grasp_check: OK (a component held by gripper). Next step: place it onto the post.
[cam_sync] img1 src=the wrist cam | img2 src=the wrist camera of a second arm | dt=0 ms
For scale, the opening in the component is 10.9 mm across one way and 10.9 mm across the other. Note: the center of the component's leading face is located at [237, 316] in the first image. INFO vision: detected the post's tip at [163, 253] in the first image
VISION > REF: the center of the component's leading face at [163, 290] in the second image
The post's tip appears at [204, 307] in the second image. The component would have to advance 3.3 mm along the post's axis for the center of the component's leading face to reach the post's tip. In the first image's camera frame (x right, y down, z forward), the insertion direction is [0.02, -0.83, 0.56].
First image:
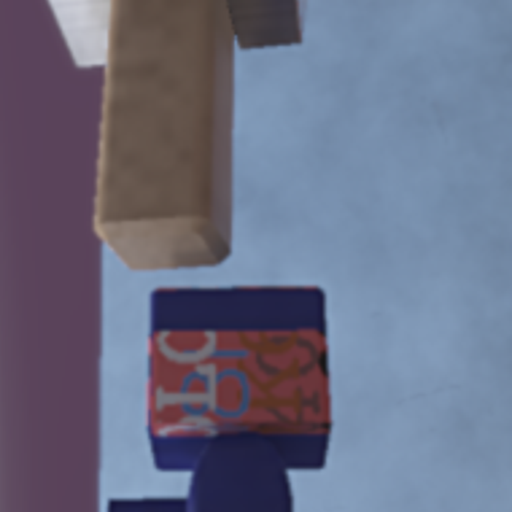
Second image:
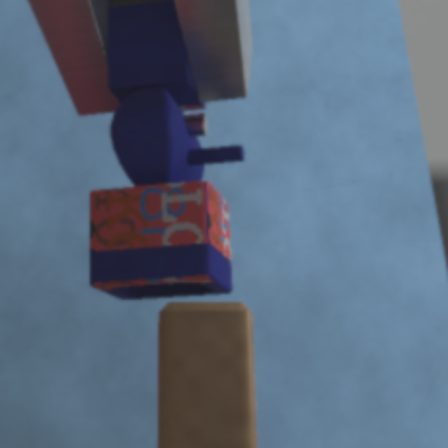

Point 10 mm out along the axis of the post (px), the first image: [158, 373]
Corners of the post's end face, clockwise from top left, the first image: [103, 239], [197, 232], [221, 265], [132, 271]
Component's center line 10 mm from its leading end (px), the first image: [239, 434]
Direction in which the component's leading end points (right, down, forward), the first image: [0.00, -0.80, 0.60]
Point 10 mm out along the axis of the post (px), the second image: [203, 218]
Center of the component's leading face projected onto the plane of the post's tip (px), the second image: [163, 318]
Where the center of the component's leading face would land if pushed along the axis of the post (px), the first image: [238, 279]

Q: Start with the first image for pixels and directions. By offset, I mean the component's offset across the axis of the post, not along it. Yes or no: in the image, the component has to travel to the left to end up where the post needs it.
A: Yes

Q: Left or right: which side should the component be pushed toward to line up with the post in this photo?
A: left

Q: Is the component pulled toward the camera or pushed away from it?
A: pushed

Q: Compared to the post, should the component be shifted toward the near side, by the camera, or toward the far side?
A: Toward the near side, 6 mm.

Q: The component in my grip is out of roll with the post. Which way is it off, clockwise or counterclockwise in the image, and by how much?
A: Clockwise, by 13°.

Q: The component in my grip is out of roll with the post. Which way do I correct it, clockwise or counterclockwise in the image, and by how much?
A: Counterclockwise, by 13°.

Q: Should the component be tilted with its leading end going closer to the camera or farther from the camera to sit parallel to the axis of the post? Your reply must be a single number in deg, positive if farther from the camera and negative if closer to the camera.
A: -3

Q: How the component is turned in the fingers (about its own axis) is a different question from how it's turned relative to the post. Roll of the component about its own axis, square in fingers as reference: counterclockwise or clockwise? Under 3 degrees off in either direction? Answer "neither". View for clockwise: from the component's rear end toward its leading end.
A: neither

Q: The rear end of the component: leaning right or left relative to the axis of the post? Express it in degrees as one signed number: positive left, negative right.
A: -1

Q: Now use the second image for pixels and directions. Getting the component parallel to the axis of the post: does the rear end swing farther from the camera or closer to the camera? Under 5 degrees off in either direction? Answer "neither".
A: neither

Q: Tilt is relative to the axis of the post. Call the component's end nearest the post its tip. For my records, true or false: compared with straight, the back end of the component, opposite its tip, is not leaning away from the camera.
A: True
